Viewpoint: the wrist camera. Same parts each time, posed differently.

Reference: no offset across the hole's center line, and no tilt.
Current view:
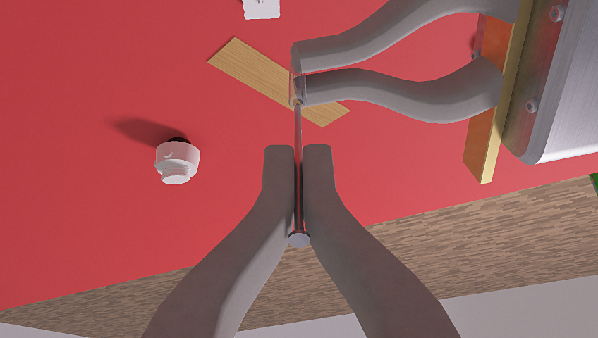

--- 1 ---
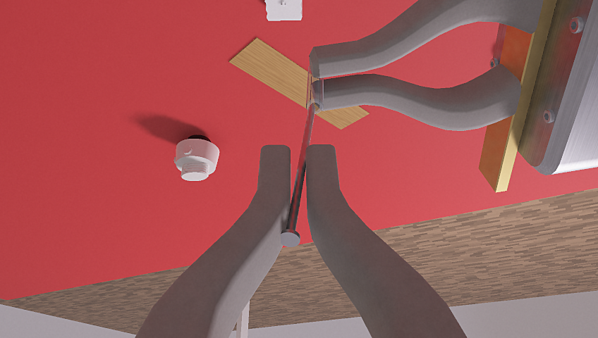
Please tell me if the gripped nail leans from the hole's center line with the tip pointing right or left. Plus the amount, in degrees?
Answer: 4 deg right
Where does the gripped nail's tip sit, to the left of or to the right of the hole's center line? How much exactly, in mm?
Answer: 1 mm left

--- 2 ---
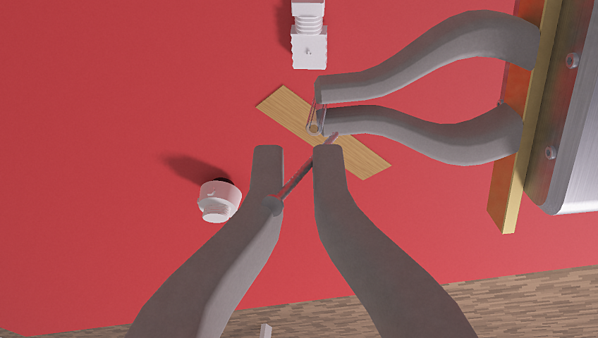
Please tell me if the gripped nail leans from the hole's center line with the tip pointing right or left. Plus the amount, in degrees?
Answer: 12 deg right
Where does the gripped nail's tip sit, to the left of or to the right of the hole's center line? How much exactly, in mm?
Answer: 8 mm right

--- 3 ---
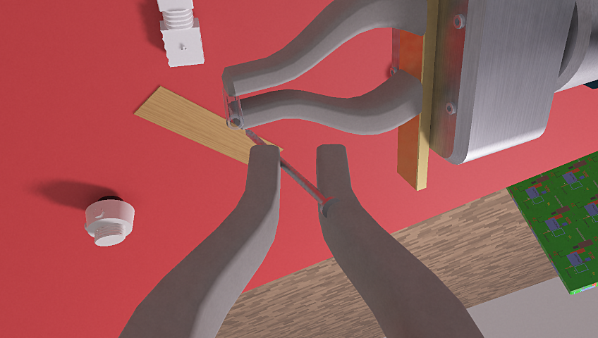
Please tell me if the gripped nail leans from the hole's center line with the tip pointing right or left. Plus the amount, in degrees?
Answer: 15 deg left
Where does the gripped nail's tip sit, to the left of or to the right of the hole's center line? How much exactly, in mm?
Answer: 3 mm right

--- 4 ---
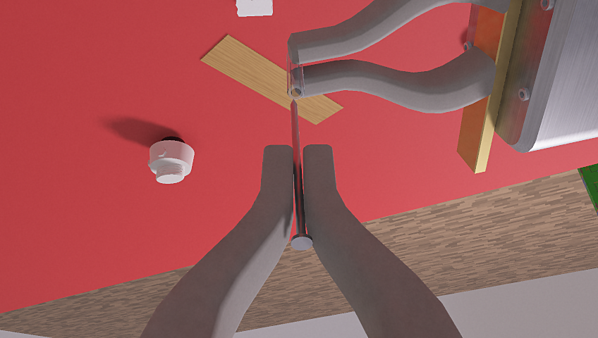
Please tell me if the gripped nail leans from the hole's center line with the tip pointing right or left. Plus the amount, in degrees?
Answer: 1 deg left
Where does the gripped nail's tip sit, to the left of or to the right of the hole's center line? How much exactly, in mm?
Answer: 1 mm left

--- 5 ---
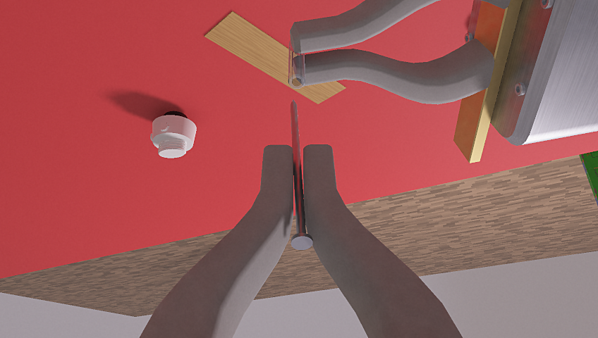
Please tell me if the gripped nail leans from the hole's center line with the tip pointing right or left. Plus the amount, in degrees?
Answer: 2 deg left
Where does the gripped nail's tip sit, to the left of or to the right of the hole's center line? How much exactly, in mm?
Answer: 1 mm left

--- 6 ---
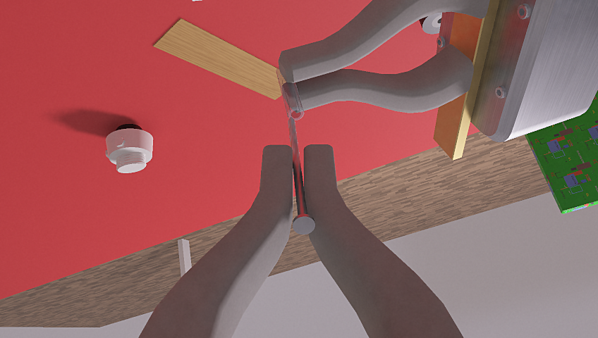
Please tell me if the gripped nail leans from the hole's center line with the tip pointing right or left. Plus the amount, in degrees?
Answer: 3 deg right
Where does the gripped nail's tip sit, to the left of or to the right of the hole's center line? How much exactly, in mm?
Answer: 2 mm left
